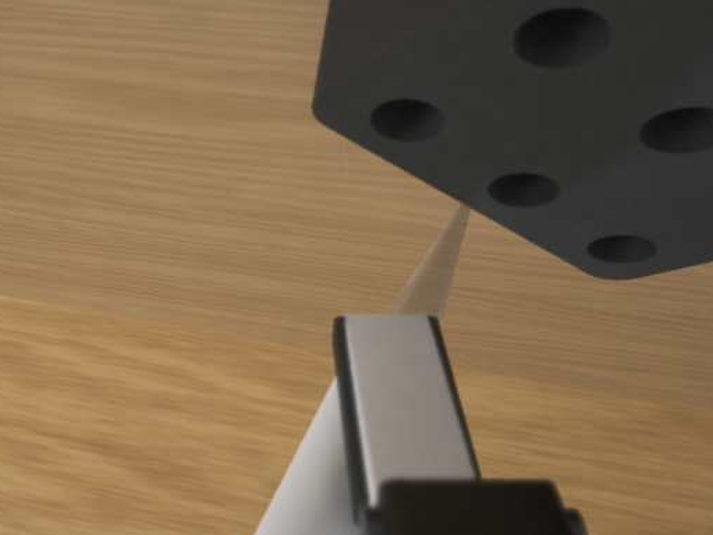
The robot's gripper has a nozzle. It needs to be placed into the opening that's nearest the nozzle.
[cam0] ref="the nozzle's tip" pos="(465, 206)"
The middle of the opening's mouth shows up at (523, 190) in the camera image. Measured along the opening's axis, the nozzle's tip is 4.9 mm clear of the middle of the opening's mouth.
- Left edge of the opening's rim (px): (487, 190)
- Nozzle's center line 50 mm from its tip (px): (383, 392)
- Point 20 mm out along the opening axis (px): (523, 283)
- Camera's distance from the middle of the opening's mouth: 15.9 cm
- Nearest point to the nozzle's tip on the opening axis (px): (523, 212)
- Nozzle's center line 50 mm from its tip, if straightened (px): (455, 468)
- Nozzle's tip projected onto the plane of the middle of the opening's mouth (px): (466, 185)

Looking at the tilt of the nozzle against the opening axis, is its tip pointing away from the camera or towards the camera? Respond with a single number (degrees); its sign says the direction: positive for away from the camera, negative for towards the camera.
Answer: 25.0

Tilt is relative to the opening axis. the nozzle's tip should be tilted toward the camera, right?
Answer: yes

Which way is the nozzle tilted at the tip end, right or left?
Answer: Right
